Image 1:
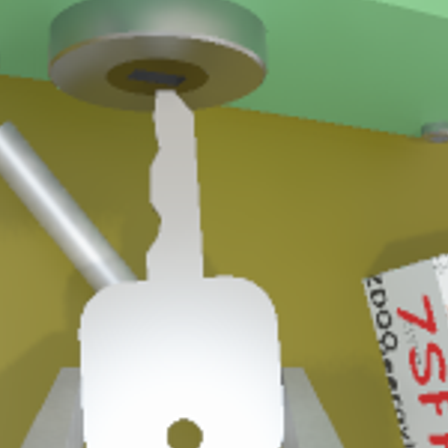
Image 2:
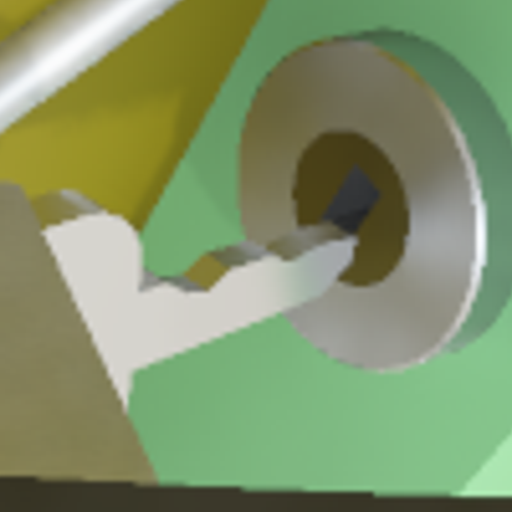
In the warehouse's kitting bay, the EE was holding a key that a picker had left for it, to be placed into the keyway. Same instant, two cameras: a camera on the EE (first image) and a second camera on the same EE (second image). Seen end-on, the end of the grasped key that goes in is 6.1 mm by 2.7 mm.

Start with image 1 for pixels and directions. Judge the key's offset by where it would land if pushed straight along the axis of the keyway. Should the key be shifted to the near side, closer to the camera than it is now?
No
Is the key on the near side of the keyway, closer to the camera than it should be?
Yes
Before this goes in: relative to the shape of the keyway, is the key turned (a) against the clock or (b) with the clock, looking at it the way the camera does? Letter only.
a
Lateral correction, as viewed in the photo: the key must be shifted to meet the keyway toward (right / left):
Left
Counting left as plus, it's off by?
-0.9 mm
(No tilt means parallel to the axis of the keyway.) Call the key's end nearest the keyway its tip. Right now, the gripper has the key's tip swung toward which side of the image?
Left
